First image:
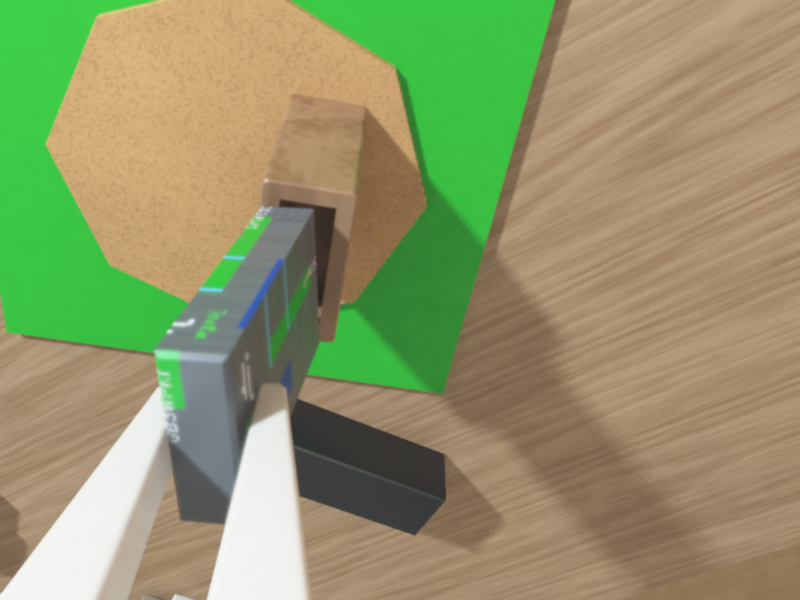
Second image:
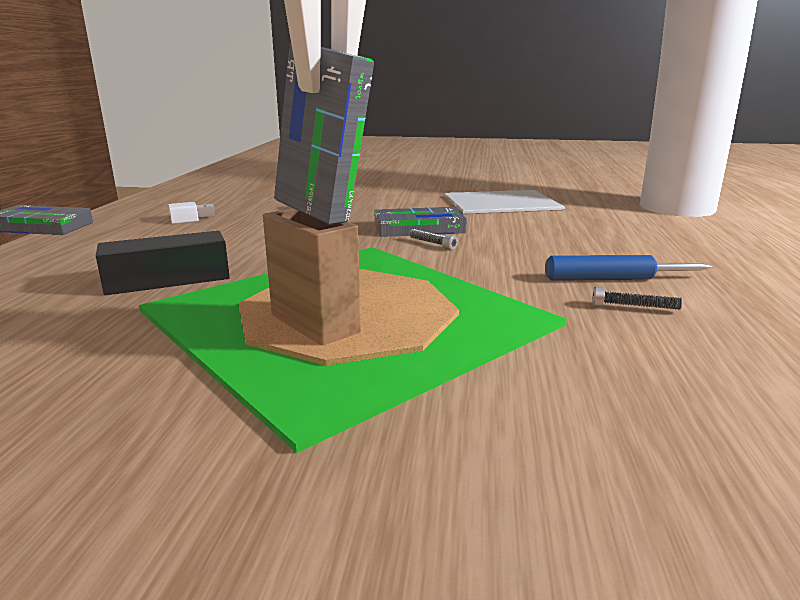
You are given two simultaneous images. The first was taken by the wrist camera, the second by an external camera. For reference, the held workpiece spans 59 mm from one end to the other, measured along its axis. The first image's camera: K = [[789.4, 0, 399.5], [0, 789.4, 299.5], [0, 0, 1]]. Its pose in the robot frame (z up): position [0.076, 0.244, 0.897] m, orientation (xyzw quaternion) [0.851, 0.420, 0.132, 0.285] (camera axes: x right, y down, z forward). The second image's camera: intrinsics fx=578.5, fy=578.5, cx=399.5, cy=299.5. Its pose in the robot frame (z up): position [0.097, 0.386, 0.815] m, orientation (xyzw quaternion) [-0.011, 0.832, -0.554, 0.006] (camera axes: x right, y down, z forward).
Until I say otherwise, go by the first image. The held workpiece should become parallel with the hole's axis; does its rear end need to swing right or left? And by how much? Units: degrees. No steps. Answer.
right, 7 degrees

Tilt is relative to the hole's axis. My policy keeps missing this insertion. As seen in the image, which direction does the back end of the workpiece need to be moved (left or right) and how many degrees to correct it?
Right, 7 degrees

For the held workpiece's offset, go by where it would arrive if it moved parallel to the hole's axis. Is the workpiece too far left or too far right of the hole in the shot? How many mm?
Left, 1.2 mm

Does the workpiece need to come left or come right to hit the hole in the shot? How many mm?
Right, 1.2 mm

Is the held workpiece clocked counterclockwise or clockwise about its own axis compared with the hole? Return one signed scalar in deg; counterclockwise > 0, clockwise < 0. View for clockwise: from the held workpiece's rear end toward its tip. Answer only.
10

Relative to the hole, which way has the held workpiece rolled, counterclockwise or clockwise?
counterclockwise

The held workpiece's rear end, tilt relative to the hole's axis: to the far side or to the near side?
near side

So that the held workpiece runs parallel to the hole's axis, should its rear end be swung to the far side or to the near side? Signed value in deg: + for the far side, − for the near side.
8
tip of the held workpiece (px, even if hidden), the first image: (292, 275)
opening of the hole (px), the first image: (300, 267)
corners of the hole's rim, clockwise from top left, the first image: (279, 199), (336, 208), (318, 329), (267, 321)
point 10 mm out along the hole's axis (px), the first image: (294, 295)
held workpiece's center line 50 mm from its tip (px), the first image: (219, 412)
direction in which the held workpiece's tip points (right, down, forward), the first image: [0.11, -0.45, 0.88]
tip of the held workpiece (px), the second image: (310, 211)
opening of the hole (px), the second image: (308, 219)
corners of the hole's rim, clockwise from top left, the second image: (274, 213), (299, 209), (344, 225), (318, 230)
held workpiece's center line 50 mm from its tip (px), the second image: (328, 76)
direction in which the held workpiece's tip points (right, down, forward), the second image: [-0.19, 0.89, 0.41]
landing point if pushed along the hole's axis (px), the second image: (311, 218)
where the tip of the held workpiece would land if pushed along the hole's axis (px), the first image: (294, 267)
